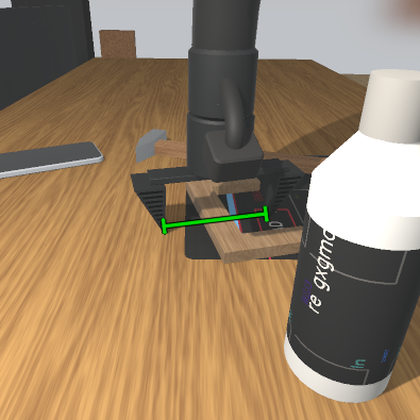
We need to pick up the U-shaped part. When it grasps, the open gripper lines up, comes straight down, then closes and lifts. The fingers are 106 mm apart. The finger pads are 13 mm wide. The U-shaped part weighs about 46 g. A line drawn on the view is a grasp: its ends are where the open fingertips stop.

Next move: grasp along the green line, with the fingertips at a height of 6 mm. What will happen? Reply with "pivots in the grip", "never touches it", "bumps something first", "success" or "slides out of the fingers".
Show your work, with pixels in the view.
Open fingertips: (163, 226) and (265, 213)
Way in: clear.
The fingers overlap it by 5 mm from their tips.
Width at the pads: 24 mm
Once gripped, the pads press on it head-on.
Weight: about 46 g
Center of mass: (230, 211), 24 mm horizontally from the middle of where it's gripped
The pads can hold that.
Answer: success
